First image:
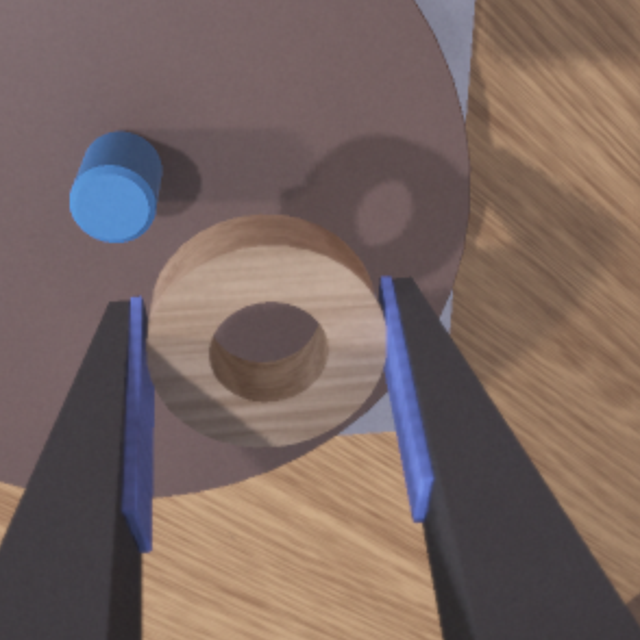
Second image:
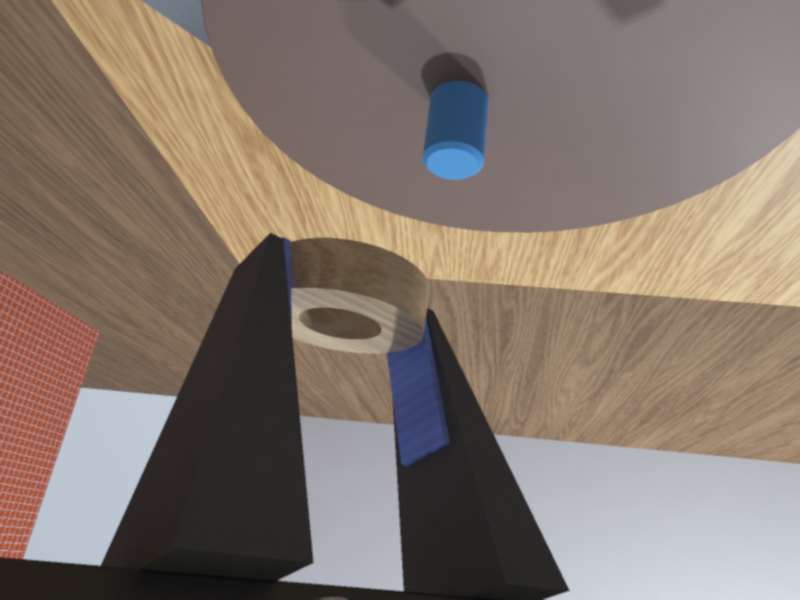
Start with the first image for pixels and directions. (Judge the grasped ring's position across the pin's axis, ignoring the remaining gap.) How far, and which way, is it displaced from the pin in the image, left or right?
23.3 mm right

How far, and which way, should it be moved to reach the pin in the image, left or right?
23.3 mm left

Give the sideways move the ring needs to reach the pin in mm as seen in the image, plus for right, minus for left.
-23.3 mm
